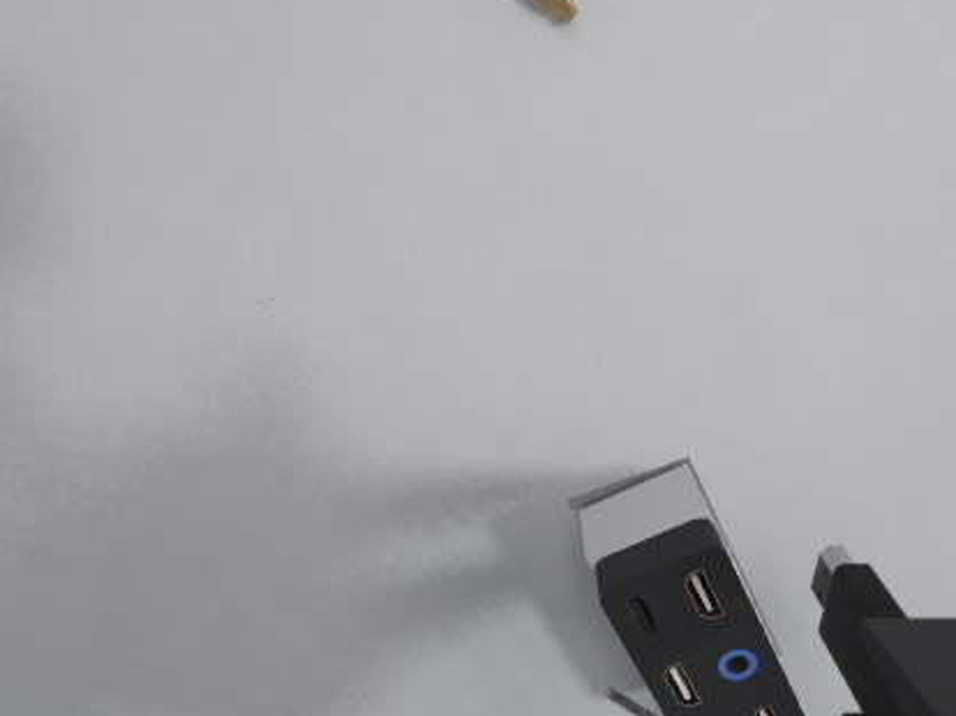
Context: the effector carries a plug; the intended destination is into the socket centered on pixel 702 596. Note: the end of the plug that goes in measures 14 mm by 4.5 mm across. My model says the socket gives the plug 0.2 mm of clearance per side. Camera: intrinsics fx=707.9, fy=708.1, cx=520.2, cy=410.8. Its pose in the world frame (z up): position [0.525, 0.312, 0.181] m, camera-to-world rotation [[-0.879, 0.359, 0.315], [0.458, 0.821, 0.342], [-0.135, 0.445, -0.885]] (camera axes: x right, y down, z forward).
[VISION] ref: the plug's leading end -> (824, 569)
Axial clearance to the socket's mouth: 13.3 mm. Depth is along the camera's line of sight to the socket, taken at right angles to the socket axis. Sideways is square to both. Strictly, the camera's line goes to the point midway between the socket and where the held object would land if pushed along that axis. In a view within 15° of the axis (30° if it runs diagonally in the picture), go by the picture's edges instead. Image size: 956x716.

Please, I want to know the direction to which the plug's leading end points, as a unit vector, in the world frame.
[0.14, -0.10, -0.98]
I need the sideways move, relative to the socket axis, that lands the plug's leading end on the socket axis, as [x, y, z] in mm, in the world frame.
[26.9, 5.3, 4.1]
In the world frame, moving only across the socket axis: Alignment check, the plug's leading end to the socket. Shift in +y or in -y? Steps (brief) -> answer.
Move right ≈ -27.3 mm, along [-0.99, -0.03, -0.15]
Move away from the camera ≈ 4.4 mm, along [-0.03, 1.00, 0.00]
y: -27.3 × -0.03 + 4.4 × 1.0 = 5.2 mm
Answer: +y
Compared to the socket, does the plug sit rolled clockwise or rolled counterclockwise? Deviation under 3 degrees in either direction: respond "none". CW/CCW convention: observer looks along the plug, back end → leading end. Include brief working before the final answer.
Across its leading end, its midline runs from (814, 569) to (834, 569)
Matched to the socket, that would run from (814, 573) to (834, 565)
So it's rolled about 27° clockwise
Answer: clockwise
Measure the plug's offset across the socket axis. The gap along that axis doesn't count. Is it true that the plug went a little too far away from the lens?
No
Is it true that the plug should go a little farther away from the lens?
Yes
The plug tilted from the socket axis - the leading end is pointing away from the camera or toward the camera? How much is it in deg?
toward, 6 degrees
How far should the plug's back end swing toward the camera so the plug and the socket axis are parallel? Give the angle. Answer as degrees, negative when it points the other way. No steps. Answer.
6
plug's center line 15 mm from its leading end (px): (856, 619)
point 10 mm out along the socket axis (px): (713, 623)
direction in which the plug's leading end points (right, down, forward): [-0.04, -0.47, 0.88]
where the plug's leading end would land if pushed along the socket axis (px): (802, 536)
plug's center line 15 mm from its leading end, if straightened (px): (854, 614)
